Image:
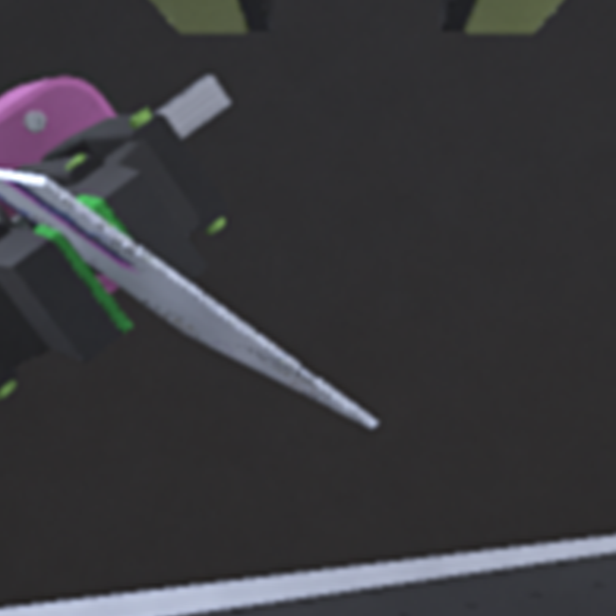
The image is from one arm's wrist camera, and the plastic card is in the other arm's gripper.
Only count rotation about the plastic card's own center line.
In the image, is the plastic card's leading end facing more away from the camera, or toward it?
toward

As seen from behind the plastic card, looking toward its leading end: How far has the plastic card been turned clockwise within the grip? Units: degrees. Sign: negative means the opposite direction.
17.0
